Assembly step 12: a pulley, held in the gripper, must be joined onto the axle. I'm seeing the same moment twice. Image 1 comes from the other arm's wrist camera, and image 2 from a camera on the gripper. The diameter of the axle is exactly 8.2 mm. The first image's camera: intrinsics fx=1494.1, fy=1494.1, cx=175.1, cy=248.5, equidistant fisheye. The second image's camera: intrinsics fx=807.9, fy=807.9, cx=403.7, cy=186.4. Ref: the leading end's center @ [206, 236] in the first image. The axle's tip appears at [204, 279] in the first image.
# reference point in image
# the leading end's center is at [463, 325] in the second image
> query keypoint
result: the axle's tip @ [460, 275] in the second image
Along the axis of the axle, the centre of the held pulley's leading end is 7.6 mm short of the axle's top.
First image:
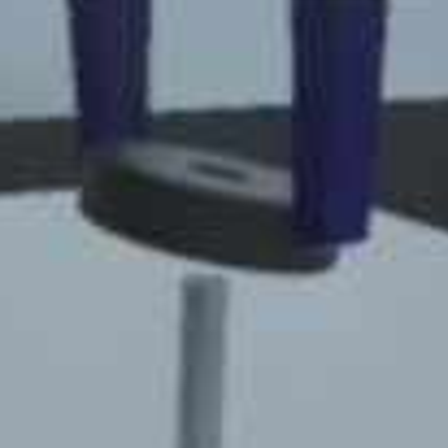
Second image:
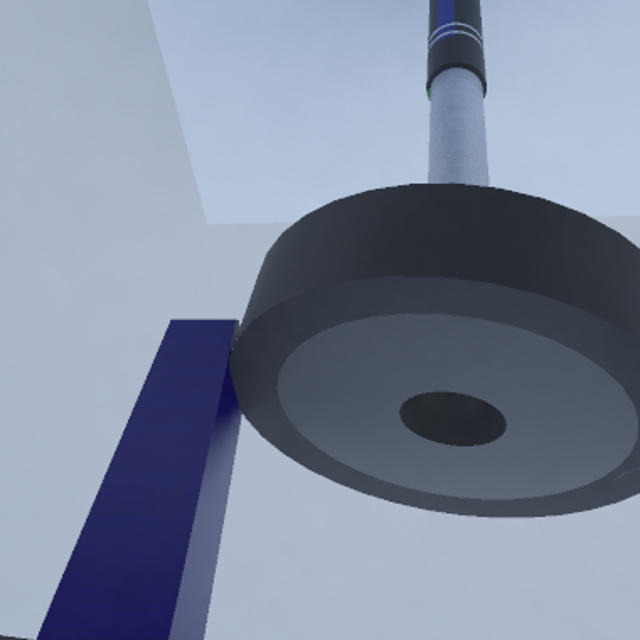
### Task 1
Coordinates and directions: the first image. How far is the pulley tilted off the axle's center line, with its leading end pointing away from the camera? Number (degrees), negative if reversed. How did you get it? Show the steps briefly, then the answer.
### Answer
If it were straight, the pulley would be seen about 77° from end-on
It's seen about 79° from end-on
Its tail end leans 79 - 77 = 2° further from the camera, so its leading end points nearer to the camera
Final answer: -2

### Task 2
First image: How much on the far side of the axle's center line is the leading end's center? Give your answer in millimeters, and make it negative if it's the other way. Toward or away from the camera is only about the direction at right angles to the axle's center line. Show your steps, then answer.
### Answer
The first image: leading end at [206, 236], axle at [204, 279]
The second image: leading end at [463, 325], axle at [460, 275]
Let g be the gap along the axis, d the offset away from the first image's camera, and s the offset to the right in the first image
s ≈ 0.0 mm
In the first image it looks 7.4 mm out along the axis: 0.97 g + 0.25 d = 7.4
In the second image it looks 0.2 mm across the axis (right is positive): 0.67 d - 0.74 s = 0.2
Solving: g = 7.6 mm, d = 0.3 mm
Final answer: 0.3

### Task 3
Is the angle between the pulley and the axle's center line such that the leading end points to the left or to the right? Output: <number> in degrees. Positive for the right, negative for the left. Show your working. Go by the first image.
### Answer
Leading end at [206, 236]
10 mm back along its center line: [218, 179]
If it were straight, that would be at [208, 178]
The difference has a component of 10.7 px to the right
At about 5.89 px/mm, that's 10.7 / 5.89 = 1.8 mm
Its tail end leans asin(1.8 / 10) = 10° that way, so its leading end points to the left
Final answer: -10

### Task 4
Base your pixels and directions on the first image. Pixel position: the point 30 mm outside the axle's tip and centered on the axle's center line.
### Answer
[211, 106]

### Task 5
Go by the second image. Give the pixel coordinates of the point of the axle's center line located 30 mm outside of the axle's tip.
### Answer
[465, 514]

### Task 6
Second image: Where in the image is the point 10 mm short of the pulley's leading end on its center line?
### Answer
[453, 407]

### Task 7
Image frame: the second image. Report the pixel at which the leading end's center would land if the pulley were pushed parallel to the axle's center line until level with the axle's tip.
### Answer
[462, 277]

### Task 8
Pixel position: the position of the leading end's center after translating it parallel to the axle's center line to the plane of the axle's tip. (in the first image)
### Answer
[204, 279]

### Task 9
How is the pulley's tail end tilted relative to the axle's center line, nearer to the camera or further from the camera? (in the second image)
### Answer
Further

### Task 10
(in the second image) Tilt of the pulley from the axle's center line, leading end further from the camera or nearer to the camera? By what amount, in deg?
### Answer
8 degrees nearer
